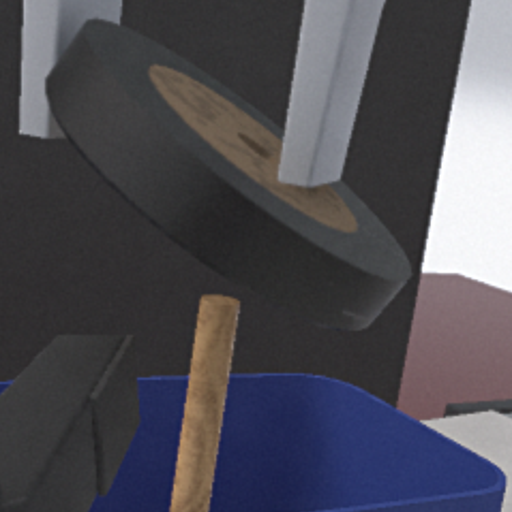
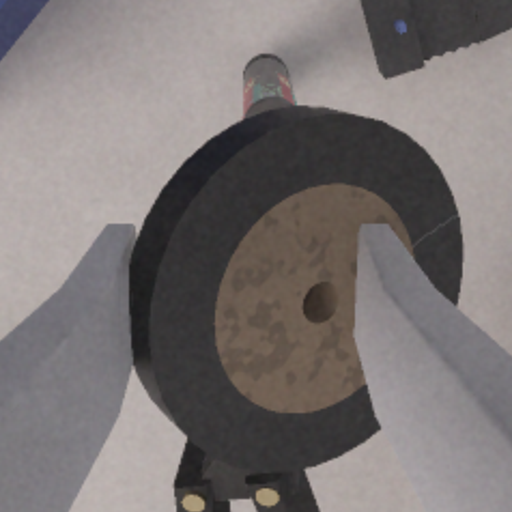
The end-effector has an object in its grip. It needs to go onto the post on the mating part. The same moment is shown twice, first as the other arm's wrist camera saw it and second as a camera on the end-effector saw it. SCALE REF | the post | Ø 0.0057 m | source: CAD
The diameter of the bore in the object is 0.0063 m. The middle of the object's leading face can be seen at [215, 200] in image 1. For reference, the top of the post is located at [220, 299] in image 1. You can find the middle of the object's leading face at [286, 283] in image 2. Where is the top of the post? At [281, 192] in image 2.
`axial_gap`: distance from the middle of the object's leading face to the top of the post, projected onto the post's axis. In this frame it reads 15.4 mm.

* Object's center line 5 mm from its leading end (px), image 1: [237, 172]
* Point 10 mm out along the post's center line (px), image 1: [230, 233]
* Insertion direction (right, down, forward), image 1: [-0.16, 0.97, 0.18]
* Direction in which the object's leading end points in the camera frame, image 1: [-0.63, 0.75, 0.23]
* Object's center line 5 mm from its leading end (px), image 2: [305, 293]
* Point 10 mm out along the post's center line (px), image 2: [283, 209]
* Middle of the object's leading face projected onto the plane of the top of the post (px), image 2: [282, 250]
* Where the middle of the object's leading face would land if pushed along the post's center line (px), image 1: [199, 311]
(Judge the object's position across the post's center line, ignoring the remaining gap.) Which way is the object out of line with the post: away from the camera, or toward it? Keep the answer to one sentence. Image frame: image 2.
It is out of line away from the camera.
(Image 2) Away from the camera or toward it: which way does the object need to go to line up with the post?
toward
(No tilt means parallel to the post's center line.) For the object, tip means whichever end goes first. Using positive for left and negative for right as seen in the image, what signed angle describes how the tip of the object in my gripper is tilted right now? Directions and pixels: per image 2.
30°
